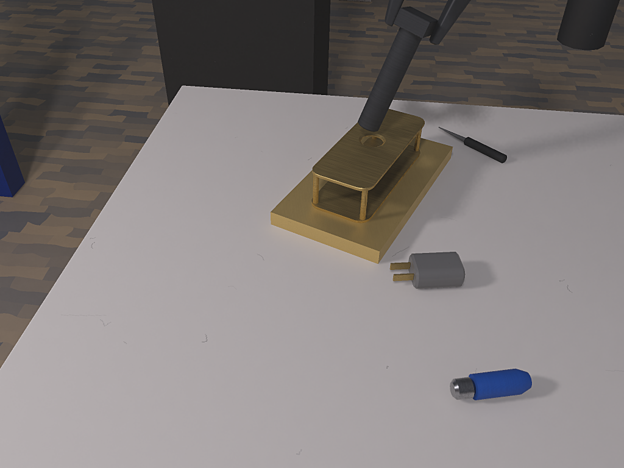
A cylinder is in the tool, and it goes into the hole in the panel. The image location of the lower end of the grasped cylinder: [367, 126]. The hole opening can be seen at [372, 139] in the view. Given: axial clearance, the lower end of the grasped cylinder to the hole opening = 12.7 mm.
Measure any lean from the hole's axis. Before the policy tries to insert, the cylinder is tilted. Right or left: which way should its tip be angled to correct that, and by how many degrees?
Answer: Right, 19 degrees

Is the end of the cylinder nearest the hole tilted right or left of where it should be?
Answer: left

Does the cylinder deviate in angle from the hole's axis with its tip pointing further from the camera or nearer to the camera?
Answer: nearer

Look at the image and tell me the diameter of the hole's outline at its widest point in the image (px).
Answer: 23 px

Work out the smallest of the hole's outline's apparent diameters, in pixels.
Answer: 12 px

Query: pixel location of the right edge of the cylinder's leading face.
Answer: [376, 130]

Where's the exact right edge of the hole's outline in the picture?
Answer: [383, 140]

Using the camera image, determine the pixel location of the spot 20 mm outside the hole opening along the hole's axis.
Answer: [373, 120]

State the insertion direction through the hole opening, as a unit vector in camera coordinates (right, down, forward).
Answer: [-0.01, 0.76, 0.64]

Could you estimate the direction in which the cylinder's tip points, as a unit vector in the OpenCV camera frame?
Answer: [-0.35, 0.78, 0.52]

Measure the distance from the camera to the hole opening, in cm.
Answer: 54.6 cm

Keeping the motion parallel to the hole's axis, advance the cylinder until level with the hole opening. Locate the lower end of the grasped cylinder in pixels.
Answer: [366, 138]

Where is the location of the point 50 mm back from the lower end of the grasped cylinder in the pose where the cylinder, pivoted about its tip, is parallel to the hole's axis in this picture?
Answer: [372, 74]

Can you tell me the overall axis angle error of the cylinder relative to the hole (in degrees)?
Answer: 21°
